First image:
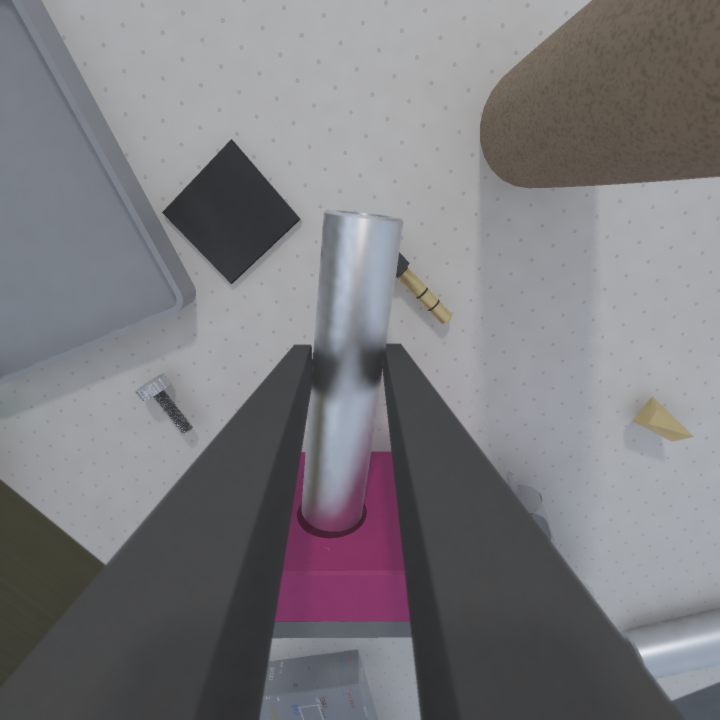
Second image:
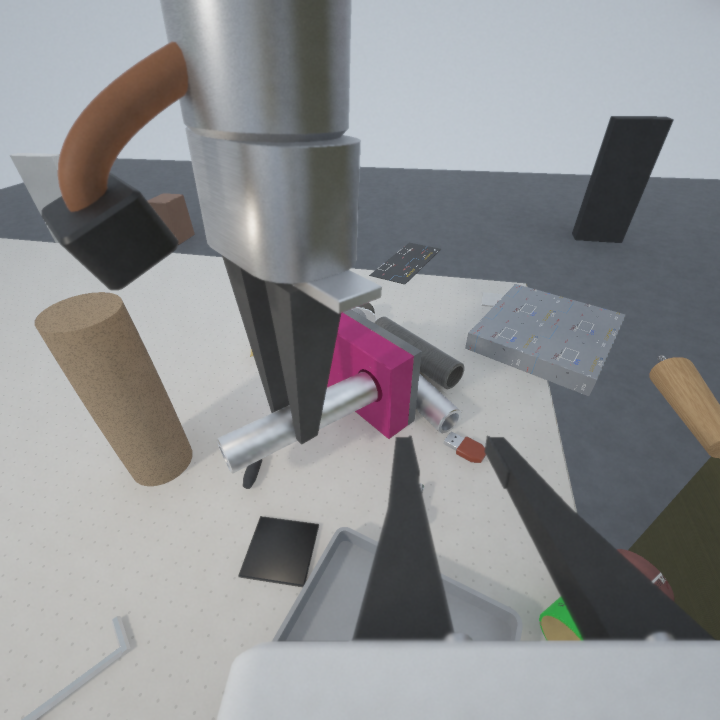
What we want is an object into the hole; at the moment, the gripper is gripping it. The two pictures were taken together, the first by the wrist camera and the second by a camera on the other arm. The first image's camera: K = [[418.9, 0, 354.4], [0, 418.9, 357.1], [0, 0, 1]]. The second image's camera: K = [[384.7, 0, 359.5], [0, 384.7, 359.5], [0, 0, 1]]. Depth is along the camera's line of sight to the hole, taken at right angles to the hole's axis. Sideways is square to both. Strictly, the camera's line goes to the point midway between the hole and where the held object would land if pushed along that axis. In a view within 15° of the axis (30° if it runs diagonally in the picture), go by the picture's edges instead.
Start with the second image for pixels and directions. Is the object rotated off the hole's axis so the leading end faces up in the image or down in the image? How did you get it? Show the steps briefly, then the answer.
Leading end at (368, 386)
50 mm back along its center line: (310, 414)
If it were straight, that would be at (315, 419)
The difference has a component of 6.7 px up in the image
At about 1.42 px/mm, that's 6.7 / 1.42 = 4.7 mm
Its rear end leans asin(4.7 / 50) = 5° that way, so its leading end points down in the image
Answer: Down
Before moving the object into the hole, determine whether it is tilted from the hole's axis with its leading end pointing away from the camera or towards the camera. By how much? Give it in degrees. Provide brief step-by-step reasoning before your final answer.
Leading end at (368, 386)
50 mm back along its center line: (310, 414)
If it were straight, that would be at (315, 419)
The difference has a component of 1.6 px away from the camera
At about 0.5 px/mm, that's 1.6 / 0.5 = 3.2 mm
Its rear end leans asin(3.2 / 50) = 4° that way, so its leading end points towards the camera
Answer: 4 deg towards
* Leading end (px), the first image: (332, 508)
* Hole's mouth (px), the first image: (332, 512)
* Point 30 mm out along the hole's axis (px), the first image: (329, 448)
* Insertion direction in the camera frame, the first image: [0.01, 0.94, 0.35]
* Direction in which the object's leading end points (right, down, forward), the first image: [-0.11, 0.93, 0.36]
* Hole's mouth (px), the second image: (369, 385)
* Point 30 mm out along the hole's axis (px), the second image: (339, 404)
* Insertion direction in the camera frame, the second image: [0.75, -0.42, 0.51]
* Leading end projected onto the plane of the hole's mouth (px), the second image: (369, 385)
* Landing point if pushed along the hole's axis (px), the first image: (332, 511)
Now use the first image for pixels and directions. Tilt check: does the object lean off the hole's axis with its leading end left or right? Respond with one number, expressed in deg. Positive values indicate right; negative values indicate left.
-7
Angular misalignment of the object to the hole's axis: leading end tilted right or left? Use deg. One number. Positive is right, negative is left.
-7
